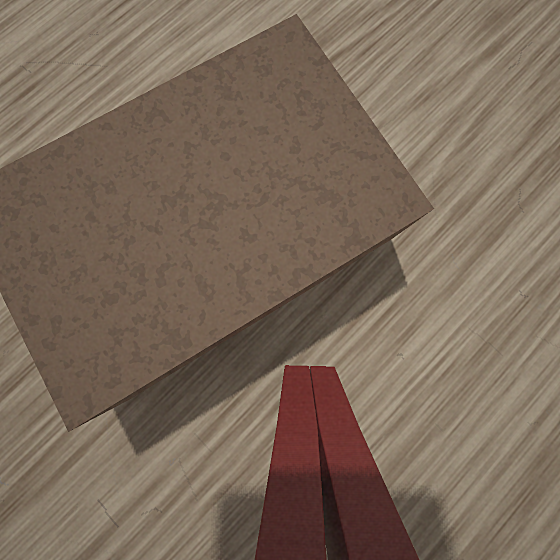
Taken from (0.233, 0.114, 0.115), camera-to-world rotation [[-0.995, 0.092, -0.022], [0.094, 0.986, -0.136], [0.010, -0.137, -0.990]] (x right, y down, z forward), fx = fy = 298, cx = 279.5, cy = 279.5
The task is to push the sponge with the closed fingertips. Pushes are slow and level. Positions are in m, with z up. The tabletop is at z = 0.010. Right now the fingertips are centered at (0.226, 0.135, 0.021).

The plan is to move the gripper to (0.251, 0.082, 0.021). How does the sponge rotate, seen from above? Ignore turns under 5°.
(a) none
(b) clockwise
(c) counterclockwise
a
